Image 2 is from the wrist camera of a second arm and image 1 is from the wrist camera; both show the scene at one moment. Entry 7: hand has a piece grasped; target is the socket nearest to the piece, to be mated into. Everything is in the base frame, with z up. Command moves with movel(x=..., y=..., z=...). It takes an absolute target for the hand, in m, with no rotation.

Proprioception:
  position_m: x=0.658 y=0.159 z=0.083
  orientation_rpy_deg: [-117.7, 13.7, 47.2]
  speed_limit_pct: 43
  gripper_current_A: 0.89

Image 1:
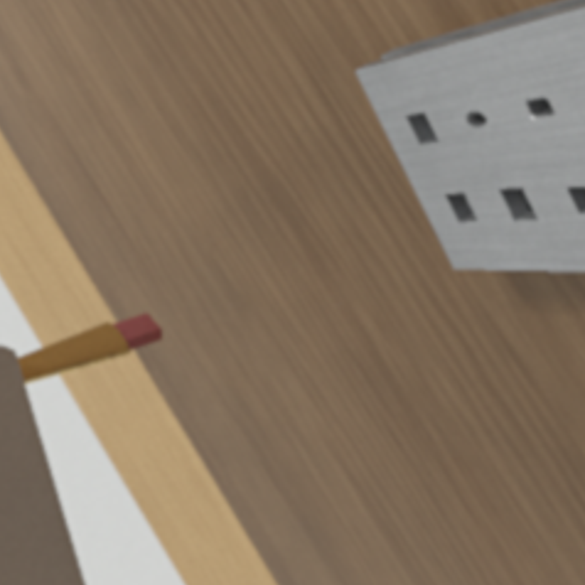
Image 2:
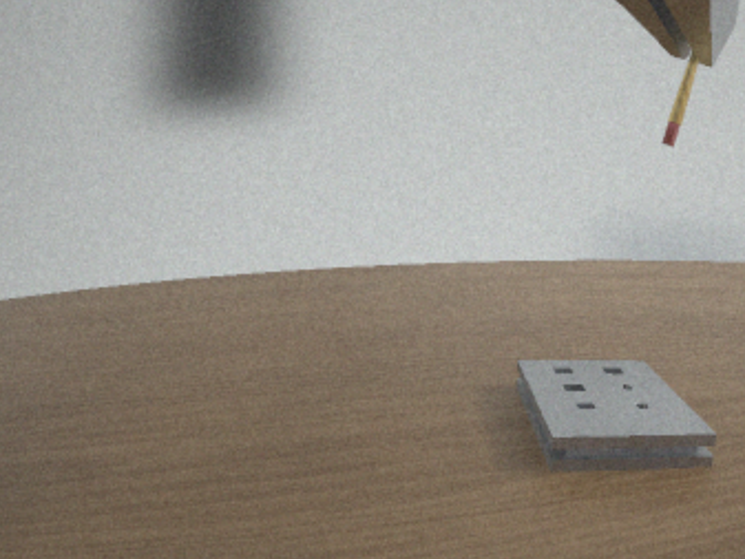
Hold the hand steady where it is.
movel(x=0.658, y=0.159, z=0.083)
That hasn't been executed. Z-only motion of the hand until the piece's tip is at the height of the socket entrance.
movel(x=0.658, y=0.159, z=0.018)
